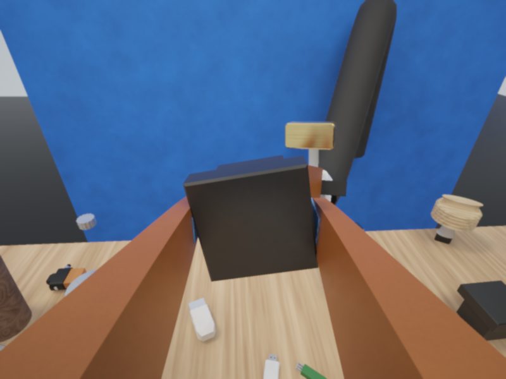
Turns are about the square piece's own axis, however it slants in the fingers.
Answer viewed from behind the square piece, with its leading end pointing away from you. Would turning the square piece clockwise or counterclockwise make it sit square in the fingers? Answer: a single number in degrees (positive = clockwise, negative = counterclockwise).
11
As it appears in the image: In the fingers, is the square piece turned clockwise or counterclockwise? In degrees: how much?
Counterclockwise, 11°
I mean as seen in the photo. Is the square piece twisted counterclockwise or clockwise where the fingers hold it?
Counterclockwise
